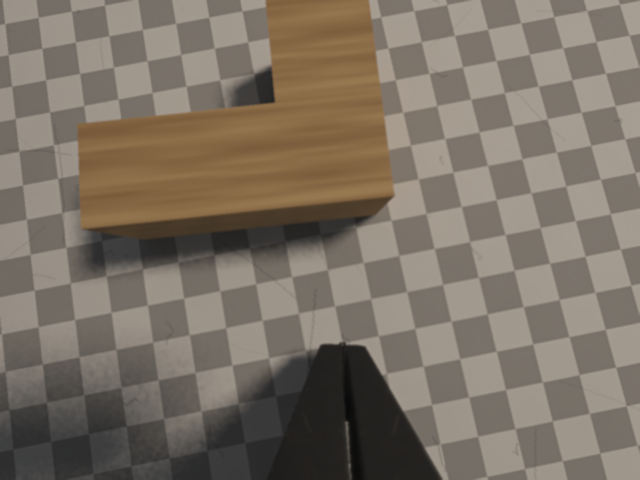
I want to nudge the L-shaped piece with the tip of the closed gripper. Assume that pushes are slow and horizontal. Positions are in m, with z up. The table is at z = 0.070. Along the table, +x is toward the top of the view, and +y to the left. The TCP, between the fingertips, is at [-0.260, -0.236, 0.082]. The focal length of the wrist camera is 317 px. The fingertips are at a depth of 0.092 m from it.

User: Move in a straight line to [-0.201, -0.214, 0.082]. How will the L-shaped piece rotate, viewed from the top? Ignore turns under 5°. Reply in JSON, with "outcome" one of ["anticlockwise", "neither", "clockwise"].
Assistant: {"outcome": "neither"}
